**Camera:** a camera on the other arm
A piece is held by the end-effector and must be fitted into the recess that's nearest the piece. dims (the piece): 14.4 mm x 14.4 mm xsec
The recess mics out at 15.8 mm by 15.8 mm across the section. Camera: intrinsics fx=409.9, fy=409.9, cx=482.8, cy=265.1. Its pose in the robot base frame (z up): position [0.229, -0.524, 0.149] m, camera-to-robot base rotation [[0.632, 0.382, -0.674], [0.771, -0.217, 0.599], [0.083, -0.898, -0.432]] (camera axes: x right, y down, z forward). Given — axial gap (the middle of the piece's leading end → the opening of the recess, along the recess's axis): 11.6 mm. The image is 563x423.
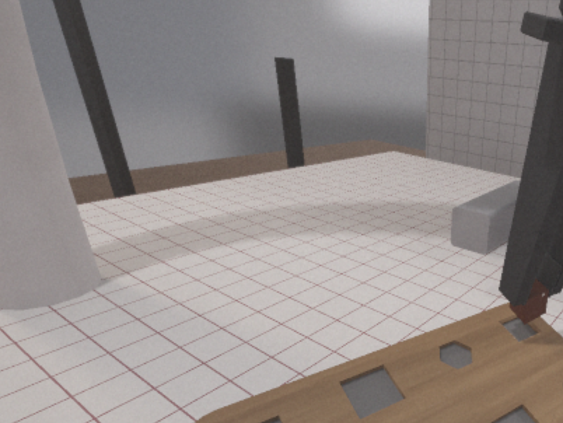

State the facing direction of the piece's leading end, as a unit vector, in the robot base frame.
[-0.18, 0.27, -0.94]
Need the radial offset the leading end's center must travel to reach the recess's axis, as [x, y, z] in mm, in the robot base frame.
[0.0, -1.0, 0.0]
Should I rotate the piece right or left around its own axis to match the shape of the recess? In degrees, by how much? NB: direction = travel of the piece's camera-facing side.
Right, 4°
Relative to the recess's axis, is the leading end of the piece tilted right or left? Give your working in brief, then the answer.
Leading end at [527, 311]
10 mm back along its center line: [528, 299]
If it were straight, that would be at [532, 297]
The difference has a component of 3.0 px left
At about 1.86 px/mm, that's 3.0 / 1.86 = 1.6 mm
Its back end leans asin(1.6 / 10) = 9° that way, so its leading end points right
Final answer: Right
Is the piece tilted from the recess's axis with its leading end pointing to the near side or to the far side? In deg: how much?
Far side, 13°
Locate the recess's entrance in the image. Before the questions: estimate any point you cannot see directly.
[520, 326]
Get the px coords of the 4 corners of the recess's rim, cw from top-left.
[501, 322], [521, 314], [539, 331], [519, 340]
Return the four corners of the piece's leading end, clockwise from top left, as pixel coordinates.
[511, 308], [529, 299], [543, 313], [525, 324]
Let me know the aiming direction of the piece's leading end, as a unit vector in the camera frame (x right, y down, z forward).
[0.02, 0.72, 0.70]
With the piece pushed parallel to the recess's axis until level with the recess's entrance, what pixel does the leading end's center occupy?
[521, 326]
